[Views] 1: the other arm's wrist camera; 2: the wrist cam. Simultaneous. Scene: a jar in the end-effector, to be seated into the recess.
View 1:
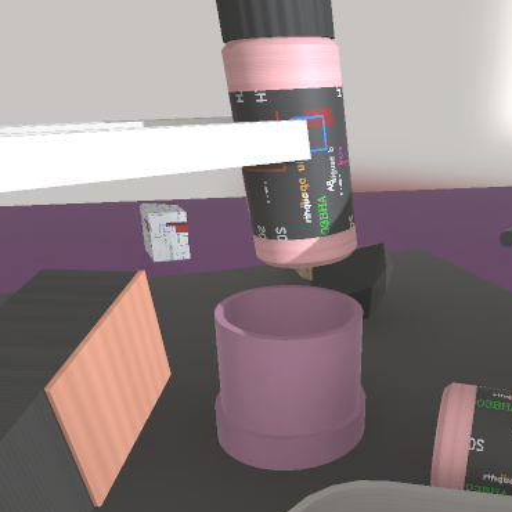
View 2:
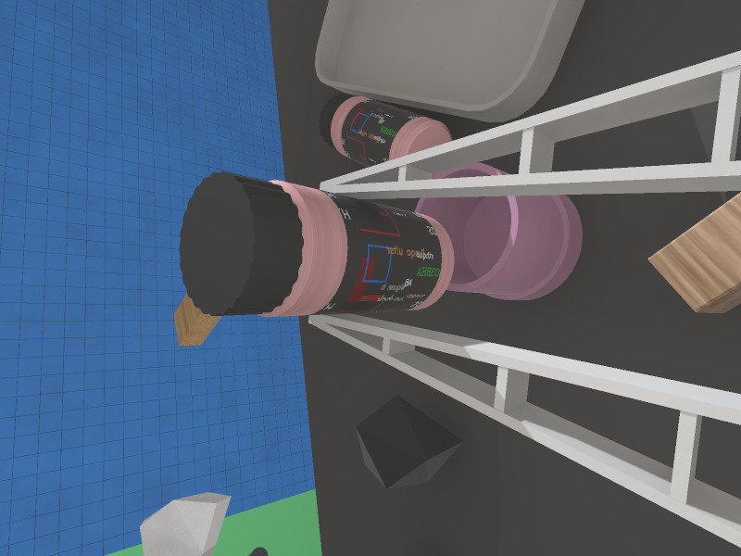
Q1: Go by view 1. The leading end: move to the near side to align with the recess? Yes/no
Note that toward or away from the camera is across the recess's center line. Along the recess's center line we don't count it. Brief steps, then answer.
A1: View 1: leading end at (308, 254), recess at (290, 309)
View 2: leading end at (415, 262), recess at (458, 226)
Let g be the gap along the axis, d the offset away from view 1's camera, and s the offset to the right in view 1
s ≈ 5.7 mm
In view 1 it looks 17.9 mm out along the axis: 0.93 g + 0.38 d - 0.01 s = 17.9
In view 2 it looks 14.8 mm across the axis (down is positive): 0.99 d + 0.14 s = 14.8
Solving: g = 13.5 mm, d = 14.1 mm
=> Yes

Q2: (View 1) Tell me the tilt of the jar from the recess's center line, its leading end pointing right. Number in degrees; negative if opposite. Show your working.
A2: Leading end at (308, 254)
50 mm back along its center line: (286, 88)
If it were straight, that would be at (307, 88)
The difference has a component of 21.0 px left
At about 3.53 px/mm, that's 21.0 / 3.53 = 5.9 mm
Its tail end leans asin(5.9 / 50) = 7° that way, so its leading end points right
=> +7

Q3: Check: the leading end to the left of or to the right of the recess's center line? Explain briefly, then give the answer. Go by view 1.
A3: Leading end at (308, 254), recess at (290, 309)
Gap along the axis ≈ 13.6 mm
Pushed straight in, it lands at (308, 293)
Its miss has a component of 17.9 px right
Scale that way ≈ 3.14 px/mm
Offset = 17.9 / 3.14 = 5.7 mm
=> Right
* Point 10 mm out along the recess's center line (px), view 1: (290, 279)
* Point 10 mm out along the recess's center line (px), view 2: (440, 222)
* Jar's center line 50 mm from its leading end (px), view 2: (301, 251)
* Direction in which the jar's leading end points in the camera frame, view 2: [0.66, 0.03, 0.75]
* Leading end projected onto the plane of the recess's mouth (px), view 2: (440, 265)
